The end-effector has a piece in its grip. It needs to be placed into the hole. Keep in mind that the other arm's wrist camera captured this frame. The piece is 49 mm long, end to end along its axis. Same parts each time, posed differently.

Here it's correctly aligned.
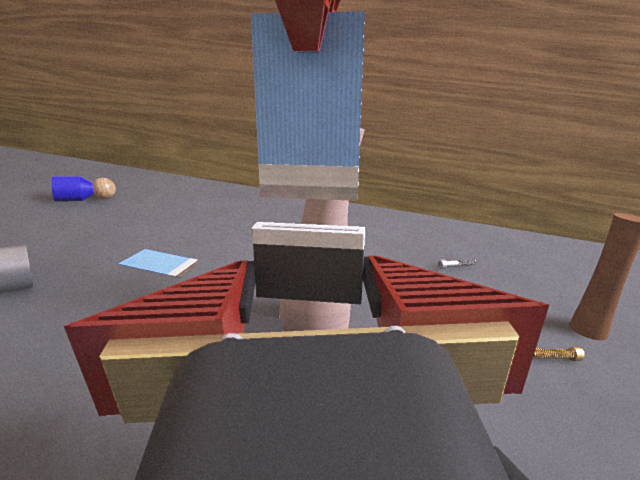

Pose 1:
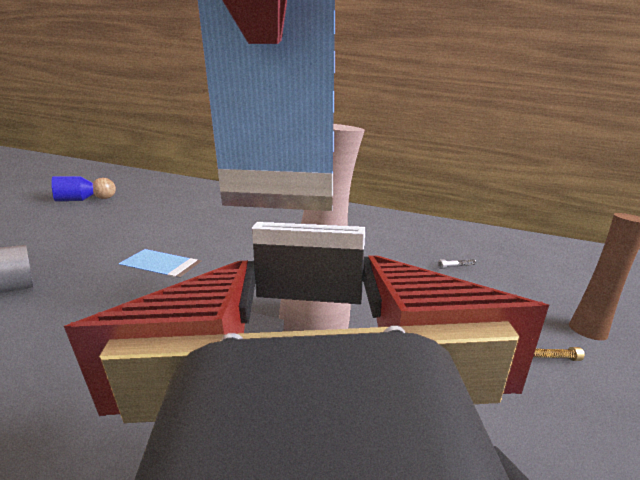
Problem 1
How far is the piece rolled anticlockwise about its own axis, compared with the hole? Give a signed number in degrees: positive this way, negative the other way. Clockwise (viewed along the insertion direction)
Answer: 0.0
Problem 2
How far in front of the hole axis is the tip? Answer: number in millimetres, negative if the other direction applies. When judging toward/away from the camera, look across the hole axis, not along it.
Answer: +14.9
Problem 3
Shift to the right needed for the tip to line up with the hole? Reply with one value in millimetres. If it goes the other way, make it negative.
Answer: +8.9
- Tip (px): (276,207)
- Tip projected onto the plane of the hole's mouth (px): (278,246)
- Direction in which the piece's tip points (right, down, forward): [0.00, 0.89, 0.45]
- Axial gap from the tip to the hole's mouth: 11.1 mm

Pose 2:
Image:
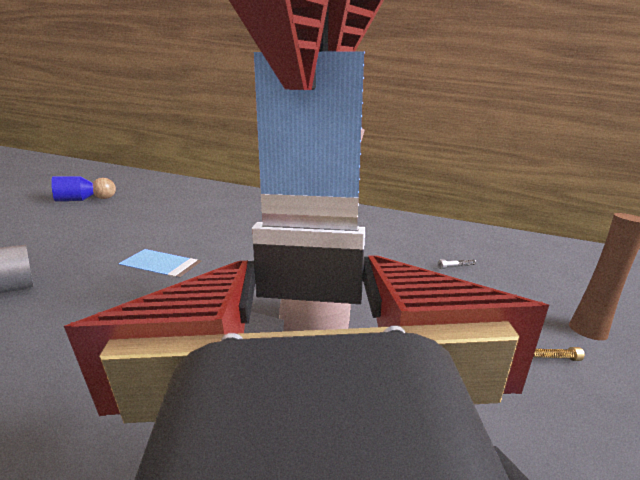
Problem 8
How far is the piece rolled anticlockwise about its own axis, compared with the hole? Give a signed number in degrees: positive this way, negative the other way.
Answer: 0.0
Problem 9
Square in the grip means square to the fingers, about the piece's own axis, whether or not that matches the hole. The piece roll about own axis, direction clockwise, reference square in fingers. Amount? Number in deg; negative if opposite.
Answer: -26.2
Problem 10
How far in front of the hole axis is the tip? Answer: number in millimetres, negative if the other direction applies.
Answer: 0.0
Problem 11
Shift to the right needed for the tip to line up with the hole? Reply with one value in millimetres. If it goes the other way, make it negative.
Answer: -0.2
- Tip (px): (309,227)
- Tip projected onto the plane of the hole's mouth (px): (309,227)
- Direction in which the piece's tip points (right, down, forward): [0.00, 0.93, 0.37]
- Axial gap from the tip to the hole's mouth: 0.2 mm

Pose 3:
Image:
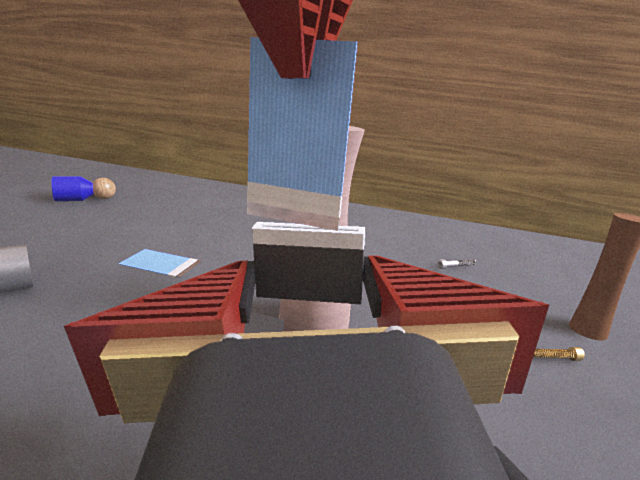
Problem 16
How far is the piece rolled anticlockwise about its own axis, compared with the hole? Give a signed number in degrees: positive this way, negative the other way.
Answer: -12.6
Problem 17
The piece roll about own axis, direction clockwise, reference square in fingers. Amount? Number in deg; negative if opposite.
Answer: +0.4
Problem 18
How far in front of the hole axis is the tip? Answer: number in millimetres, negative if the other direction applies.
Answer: +3.3
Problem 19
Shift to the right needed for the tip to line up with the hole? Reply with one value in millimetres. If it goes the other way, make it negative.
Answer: +5.2
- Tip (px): (291,221)
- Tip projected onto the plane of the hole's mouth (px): (291,231)
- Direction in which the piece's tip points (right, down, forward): [-0.08, 0.94, 0.34]
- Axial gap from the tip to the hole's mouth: 3.1 mm

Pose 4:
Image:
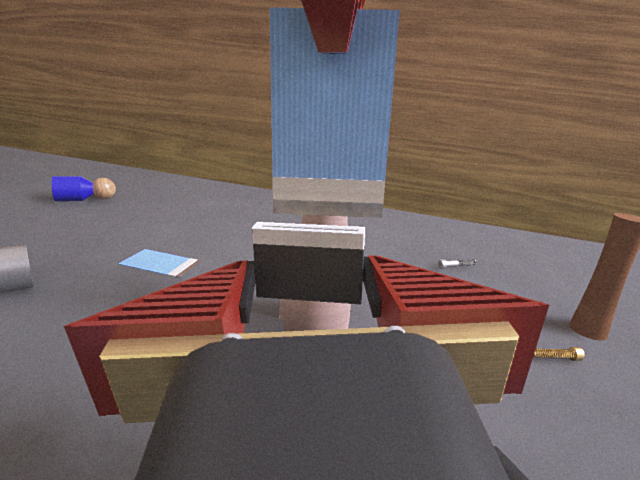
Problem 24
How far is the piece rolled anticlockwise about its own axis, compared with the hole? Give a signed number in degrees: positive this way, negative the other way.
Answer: +4.8
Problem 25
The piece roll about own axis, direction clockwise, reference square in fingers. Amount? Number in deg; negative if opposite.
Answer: -4.8
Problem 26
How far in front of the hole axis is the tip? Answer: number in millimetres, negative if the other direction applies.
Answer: +13.0
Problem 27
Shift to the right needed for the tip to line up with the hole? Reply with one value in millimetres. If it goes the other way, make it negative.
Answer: -5.4
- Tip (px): (327,215)
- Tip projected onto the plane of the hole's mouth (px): (327,243)
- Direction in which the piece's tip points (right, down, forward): [-0.03, 0.93, 0.36]
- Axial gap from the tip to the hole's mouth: 8.2 mm
